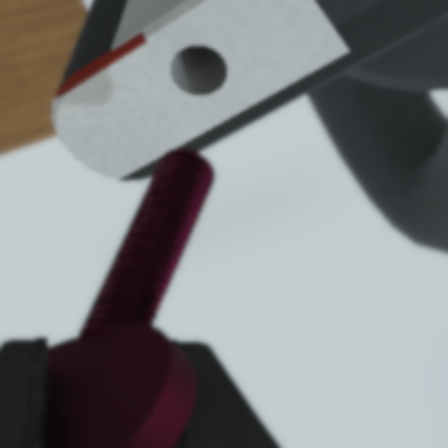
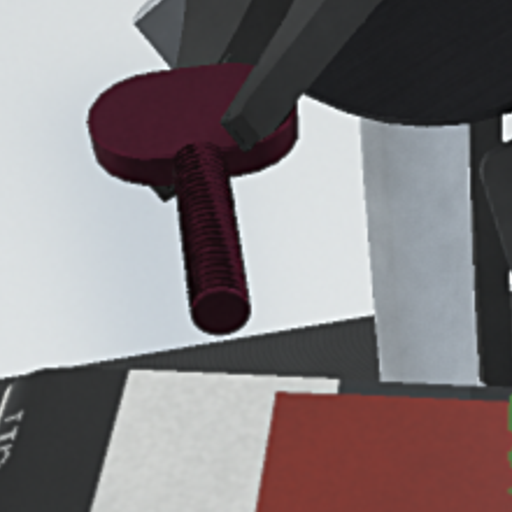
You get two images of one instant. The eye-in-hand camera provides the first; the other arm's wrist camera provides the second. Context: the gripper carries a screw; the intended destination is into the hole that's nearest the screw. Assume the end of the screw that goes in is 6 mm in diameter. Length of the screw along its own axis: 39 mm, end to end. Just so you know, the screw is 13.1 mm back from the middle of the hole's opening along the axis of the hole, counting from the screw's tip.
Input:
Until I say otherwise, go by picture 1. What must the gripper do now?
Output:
Swing the screw's tail end 10° right and 10° to the near side, pivoting on its tip. Move the screw 1 mm left and 3 mm to the near side. Then slide it straight in.
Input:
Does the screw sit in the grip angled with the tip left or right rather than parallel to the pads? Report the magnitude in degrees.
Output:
right, 20°
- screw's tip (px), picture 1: [188, 168]
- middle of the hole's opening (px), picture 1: [198, 70]
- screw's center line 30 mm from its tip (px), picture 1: [79, 410]
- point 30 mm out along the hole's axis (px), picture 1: [162, 249]
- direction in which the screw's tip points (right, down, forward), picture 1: [0.35, -0.74, 0.57]
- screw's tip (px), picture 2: [221, 313]
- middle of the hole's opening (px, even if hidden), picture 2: [222, 440]
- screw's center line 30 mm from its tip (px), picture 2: [194, 126]
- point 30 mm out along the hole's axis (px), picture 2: [265, 226]
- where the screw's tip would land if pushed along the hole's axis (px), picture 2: [198, 415]
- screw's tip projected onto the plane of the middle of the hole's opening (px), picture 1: [201, 99]
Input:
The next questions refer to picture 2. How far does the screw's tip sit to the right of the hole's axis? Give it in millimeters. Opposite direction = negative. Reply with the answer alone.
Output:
-3
